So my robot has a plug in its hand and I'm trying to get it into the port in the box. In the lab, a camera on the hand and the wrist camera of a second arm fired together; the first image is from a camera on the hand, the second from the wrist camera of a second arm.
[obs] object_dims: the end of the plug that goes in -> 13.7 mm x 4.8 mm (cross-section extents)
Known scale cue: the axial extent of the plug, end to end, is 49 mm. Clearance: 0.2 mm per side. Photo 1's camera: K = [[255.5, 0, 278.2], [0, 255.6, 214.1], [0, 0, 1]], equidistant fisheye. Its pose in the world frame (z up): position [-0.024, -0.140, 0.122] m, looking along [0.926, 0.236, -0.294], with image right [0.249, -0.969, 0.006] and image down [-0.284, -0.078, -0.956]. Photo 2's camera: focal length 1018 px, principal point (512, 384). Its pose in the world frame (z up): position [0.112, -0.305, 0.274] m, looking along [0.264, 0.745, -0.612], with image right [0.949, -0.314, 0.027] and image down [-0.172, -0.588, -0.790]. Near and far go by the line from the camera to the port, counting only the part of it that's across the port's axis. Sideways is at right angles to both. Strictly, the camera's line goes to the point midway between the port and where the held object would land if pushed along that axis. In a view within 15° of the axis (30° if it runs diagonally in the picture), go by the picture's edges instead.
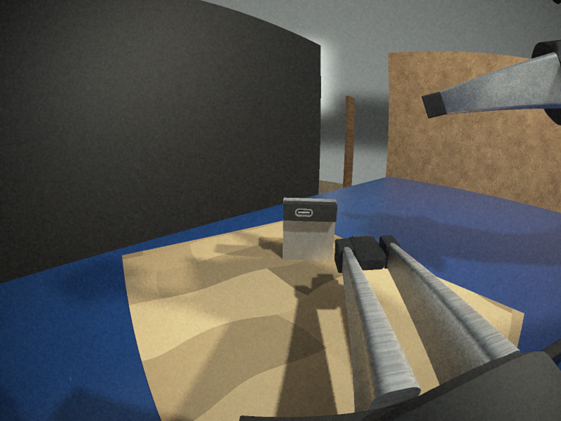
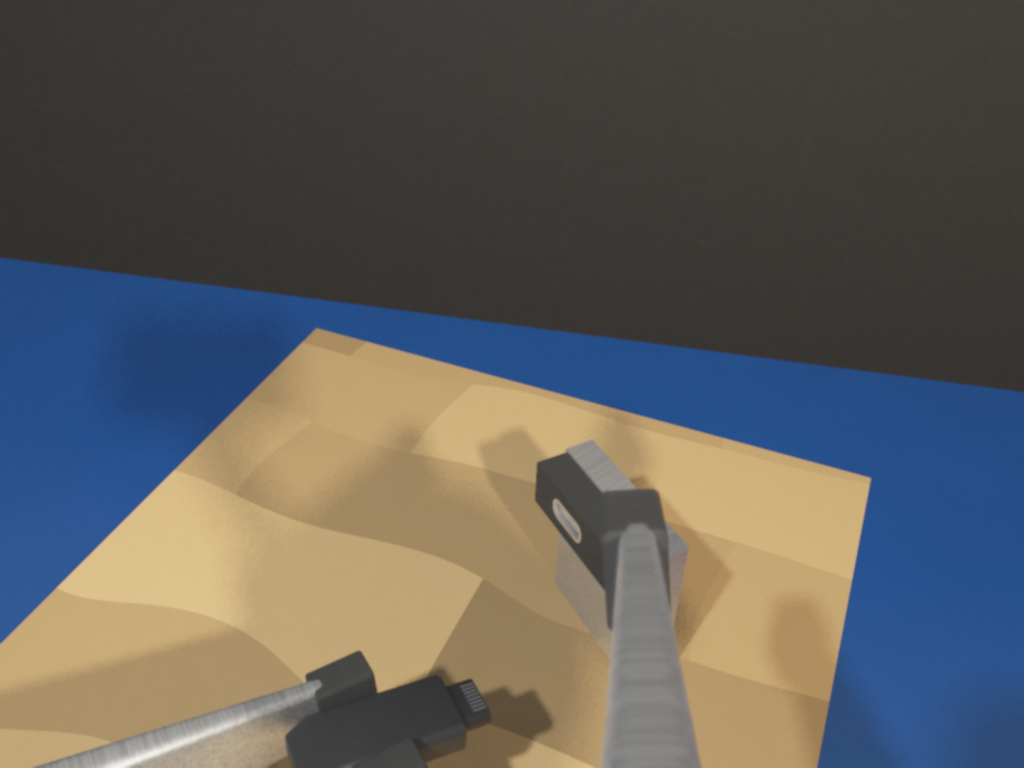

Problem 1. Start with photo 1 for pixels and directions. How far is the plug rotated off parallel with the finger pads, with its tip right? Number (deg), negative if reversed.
4
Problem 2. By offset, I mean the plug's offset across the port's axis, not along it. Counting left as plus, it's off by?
-37.6 mm
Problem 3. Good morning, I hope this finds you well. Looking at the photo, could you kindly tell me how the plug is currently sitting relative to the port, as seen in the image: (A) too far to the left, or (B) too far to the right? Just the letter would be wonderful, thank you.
B
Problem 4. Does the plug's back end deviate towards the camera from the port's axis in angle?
Yes
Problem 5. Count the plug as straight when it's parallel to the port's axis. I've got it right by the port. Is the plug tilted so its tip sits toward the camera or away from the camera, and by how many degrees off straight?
Tip away from the camera, 5°
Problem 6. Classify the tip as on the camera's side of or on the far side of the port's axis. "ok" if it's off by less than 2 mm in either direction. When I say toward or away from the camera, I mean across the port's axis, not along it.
Far side
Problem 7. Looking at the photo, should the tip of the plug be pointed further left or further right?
It should be pointed further left.
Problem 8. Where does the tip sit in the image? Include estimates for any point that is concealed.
(359, 238)
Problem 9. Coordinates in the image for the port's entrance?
(303, 212)
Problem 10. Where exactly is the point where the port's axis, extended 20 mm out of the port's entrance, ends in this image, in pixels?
(304, 219)
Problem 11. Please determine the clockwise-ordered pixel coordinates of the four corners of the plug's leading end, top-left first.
(350, 236), (368, 235), (367, 241), (350, 242)
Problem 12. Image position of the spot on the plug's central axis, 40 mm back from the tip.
(369, 259)
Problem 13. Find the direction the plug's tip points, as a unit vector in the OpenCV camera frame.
[0.13, -0.23, 0.96]
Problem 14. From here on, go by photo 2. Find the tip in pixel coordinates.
(480, 700)
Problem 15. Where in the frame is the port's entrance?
(566, 520)
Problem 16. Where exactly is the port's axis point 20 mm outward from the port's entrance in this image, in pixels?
(507, 542)
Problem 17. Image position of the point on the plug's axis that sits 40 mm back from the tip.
(328, 751)
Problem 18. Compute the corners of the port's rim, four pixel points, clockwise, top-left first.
(555, 499), (579, 529), (578, 542), (554, 511)
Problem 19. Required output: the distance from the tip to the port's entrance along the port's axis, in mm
49.9 mm
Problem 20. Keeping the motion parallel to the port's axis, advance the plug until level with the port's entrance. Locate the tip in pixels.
(643, 629)
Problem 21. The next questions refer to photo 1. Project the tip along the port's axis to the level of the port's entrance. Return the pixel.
(347, 218)
